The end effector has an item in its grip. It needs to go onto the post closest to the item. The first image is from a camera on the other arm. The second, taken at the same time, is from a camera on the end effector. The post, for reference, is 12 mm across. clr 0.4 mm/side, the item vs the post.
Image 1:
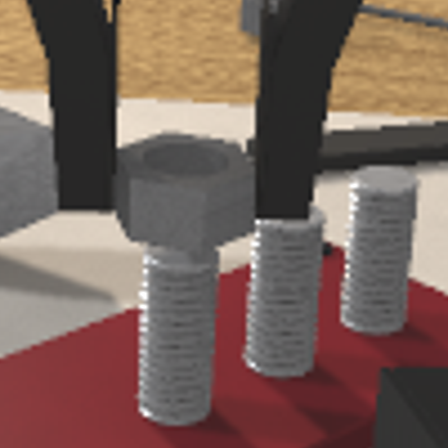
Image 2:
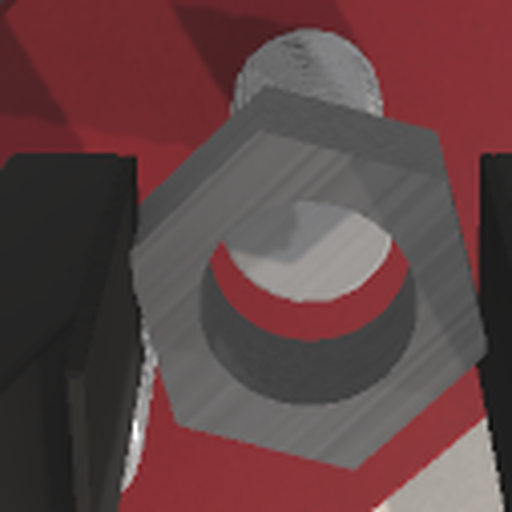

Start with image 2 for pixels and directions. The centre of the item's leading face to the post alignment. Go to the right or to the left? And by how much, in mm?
0 mm

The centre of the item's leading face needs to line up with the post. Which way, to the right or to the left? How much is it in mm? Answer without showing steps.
0 mm
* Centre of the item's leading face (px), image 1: (182, 222)
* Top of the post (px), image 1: (181, 251)
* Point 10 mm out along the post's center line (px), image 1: (184, 190)
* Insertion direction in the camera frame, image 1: [0.00, 0.90, 0.44]
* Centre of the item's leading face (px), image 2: (309, 246)
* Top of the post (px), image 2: (308, 223)
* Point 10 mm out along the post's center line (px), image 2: (308, 281)
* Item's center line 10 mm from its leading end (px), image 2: (308, 304)
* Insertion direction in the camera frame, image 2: [-0.03, -0.28, 0.96]
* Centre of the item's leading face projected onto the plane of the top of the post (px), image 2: (309, 218)
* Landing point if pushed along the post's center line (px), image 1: (181, 252)
